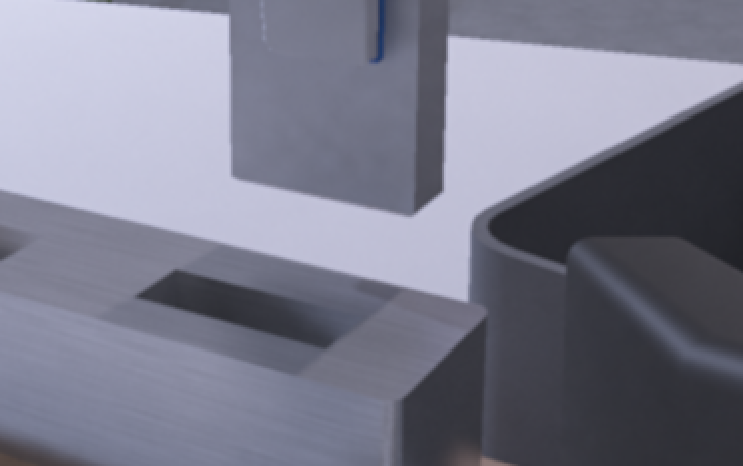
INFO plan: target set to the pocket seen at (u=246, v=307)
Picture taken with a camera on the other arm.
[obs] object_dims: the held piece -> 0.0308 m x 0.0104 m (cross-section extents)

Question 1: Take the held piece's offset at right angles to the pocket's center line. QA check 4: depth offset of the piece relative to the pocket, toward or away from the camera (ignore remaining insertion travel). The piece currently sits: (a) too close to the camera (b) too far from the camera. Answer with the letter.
b
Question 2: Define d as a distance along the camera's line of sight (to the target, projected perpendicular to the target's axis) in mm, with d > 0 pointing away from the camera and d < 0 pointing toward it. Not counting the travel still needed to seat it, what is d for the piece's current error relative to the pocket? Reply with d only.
19.7
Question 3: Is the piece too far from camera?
Yes
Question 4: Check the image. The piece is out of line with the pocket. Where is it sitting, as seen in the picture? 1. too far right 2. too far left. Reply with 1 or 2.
1
